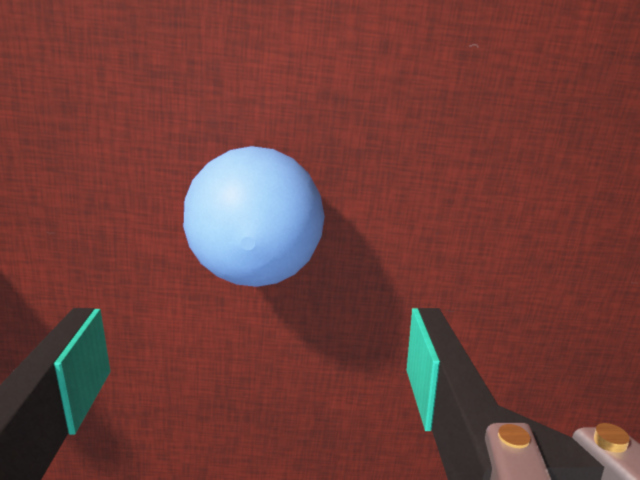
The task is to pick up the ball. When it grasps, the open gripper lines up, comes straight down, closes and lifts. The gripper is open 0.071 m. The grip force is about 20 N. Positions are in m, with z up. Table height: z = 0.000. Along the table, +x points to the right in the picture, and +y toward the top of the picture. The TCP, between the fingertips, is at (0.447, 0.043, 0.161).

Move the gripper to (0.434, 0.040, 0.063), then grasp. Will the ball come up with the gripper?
No

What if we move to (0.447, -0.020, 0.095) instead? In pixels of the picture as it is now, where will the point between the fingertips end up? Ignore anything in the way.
(278, 385)

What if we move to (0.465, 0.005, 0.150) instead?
(332, 432)
